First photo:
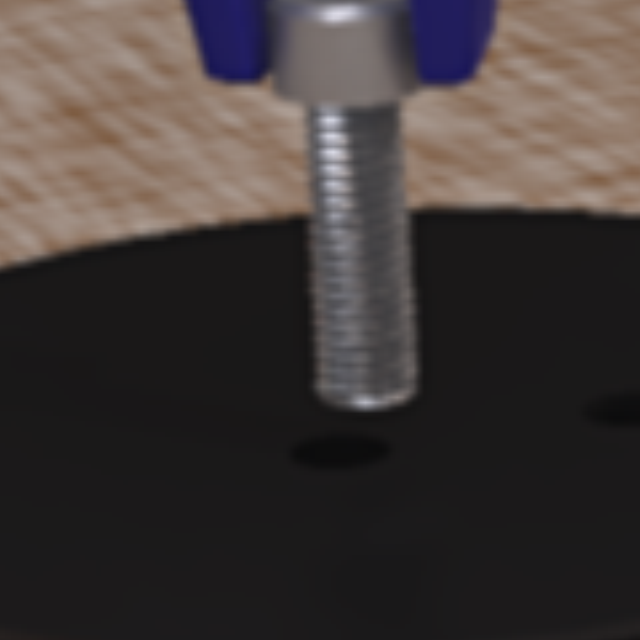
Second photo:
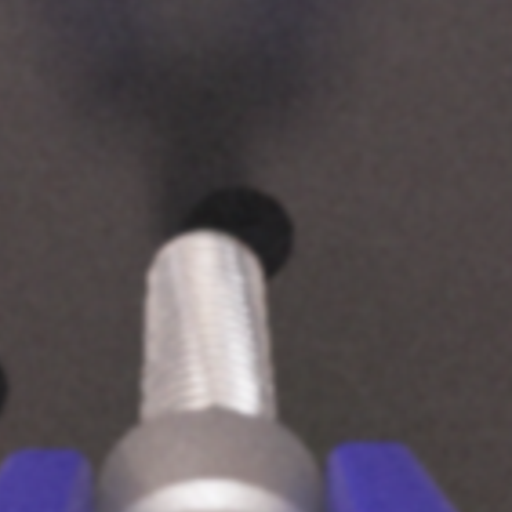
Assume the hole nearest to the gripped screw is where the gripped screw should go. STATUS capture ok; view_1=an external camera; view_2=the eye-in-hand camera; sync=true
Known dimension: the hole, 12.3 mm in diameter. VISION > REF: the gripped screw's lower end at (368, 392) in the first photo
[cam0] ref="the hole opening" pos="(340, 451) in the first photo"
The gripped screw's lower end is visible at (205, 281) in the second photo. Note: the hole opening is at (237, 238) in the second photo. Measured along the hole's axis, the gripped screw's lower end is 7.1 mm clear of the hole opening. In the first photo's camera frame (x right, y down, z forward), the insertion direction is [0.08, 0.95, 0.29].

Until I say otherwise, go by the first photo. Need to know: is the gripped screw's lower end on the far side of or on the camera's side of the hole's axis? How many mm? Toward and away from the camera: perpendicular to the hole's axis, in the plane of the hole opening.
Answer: far side, 0.3 mm
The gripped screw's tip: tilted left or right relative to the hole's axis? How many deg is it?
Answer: 0°
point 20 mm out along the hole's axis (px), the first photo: (330, 292)
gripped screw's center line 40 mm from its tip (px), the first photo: (350, 68)
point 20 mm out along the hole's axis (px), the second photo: (244, 332)
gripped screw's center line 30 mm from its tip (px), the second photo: (208, 446)
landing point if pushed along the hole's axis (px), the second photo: (204, 249)
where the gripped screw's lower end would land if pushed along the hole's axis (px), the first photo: (371, 449)
